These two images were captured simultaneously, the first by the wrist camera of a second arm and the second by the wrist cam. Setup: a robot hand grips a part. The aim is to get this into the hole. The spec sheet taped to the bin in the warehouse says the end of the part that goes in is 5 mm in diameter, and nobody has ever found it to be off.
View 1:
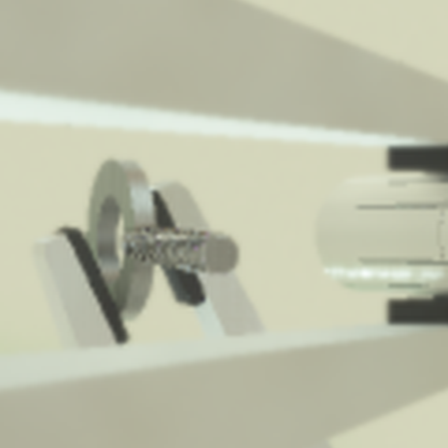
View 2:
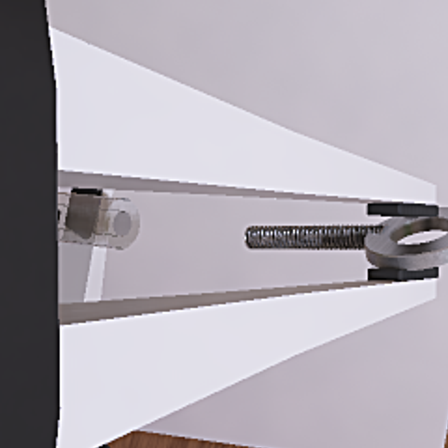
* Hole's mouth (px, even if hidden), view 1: (365,233)
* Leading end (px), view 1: (221,254)
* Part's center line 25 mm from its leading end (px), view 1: (154,245)
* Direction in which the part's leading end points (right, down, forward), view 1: [0.48, 0.03, -0.88]
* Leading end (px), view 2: (250,237)
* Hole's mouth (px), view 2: (122,223)
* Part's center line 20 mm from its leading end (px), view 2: (333,237)
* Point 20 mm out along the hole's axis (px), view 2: (192,231)
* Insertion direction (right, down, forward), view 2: [-0.90, -0.10, 0.42]
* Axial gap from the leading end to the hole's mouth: 37.5 mm
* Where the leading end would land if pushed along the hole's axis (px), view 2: (112,222)
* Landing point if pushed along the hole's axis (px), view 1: (378,259)
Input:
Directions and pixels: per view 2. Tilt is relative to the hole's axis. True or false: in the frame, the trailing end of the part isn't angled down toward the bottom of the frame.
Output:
True
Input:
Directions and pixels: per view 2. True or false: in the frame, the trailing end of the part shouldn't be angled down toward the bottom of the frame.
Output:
False
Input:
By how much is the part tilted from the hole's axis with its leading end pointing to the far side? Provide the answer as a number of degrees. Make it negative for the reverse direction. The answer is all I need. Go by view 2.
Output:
1
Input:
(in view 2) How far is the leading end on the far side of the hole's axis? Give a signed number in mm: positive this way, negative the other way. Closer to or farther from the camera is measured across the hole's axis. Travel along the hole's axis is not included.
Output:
-3.1
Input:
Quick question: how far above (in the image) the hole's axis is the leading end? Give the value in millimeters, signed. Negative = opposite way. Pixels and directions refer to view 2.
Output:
0.0
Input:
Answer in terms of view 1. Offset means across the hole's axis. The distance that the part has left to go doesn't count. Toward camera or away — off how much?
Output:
1.6 mm away from the camera.
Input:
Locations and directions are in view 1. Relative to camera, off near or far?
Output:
Far
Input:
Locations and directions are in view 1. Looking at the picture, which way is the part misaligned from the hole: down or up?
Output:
Down
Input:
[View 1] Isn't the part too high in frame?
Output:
No
